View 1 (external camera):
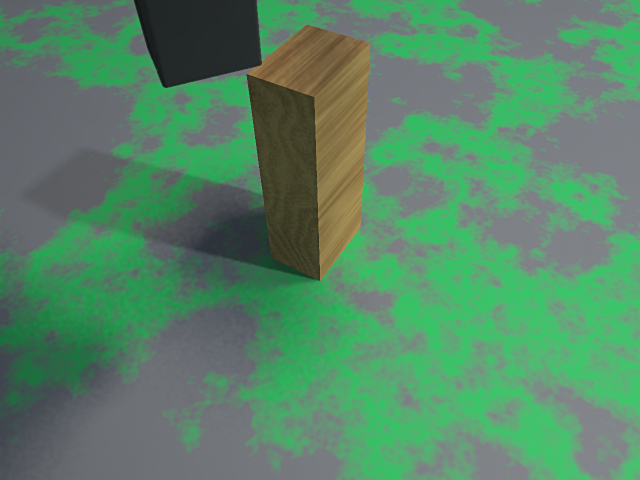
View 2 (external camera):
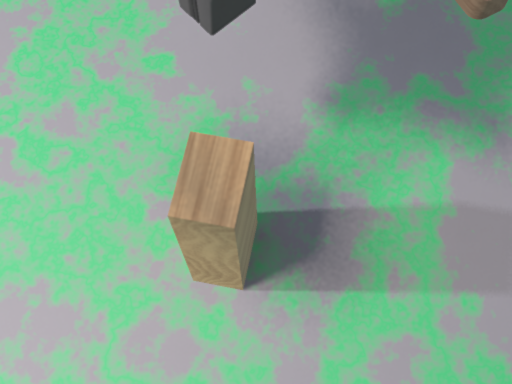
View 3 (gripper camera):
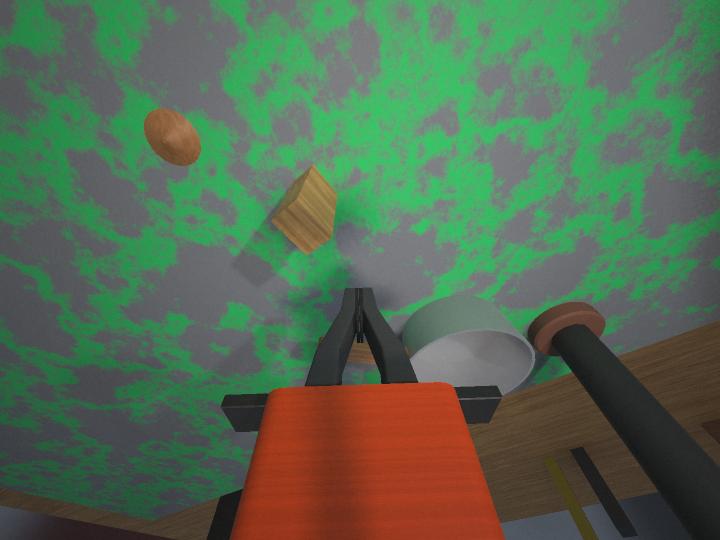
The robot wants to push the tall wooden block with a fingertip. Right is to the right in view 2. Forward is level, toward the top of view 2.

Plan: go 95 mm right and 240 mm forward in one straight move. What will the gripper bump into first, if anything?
Nothing
